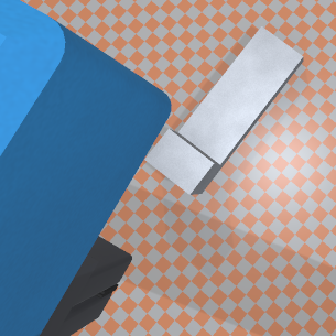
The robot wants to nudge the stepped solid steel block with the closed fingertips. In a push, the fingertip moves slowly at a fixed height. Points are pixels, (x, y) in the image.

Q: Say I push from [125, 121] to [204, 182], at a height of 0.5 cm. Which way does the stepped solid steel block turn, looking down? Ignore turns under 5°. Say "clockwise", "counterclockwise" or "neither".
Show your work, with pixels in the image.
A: In the image, it goes mostly right.
The center of mass is at [219, 122].
The push's line passes below the center of mass.
Pushing right, below the center of mass, turns it counterclockwise.
Answer: counterclockwise
